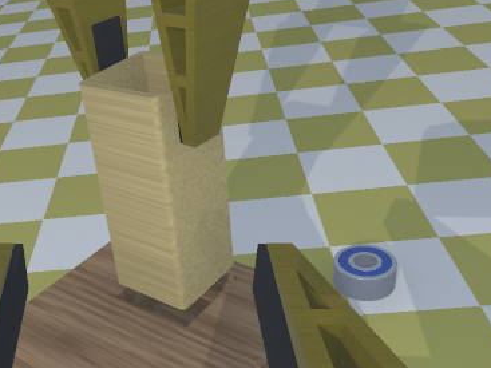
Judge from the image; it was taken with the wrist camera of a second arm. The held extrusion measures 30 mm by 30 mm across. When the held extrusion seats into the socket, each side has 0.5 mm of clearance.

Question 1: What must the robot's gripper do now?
It's lined up and straight, so slide it straight in.
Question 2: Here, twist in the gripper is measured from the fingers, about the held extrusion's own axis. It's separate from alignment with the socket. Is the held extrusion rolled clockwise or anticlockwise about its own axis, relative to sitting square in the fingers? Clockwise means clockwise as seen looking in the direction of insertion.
Anticlockwise
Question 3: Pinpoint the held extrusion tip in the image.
(176, 272)
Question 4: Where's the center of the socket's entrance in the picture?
(177, 286)
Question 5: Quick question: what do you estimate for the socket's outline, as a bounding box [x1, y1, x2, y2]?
[116, 251, 238, 327]
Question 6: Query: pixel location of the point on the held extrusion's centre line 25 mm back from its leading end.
(167, 212)
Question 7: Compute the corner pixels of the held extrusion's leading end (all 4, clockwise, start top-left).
(116, 282), (169, 239), (236, 262), (184, 311)
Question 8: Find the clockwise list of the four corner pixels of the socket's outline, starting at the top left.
(116, 296), (170, 251), (238, 276), (185, 327)
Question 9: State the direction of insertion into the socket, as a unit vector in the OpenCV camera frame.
[0.14, 0.84, 0.52]
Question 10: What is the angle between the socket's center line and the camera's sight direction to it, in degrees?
52
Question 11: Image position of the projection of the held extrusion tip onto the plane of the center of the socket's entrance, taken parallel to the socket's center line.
(178, 286)
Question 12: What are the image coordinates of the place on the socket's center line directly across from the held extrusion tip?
(175, 273)
